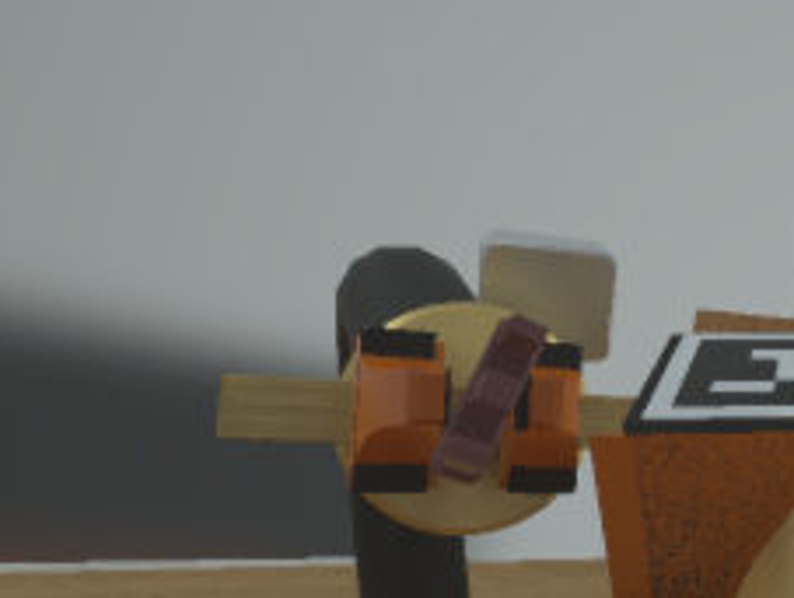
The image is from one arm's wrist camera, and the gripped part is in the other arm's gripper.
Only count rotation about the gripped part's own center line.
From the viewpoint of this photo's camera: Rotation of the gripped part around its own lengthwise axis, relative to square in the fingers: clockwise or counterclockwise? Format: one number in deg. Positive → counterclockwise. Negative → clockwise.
-21
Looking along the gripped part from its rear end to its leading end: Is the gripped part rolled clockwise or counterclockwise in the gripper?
counterclockwise
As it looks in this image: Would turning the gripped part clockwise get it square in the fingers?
no
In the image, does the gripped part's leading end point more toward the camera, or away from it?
toward
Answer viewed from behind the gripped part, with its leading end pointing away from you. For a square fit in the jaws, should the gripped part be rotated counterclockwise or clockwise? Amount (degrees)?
clockwise, 21 degrees
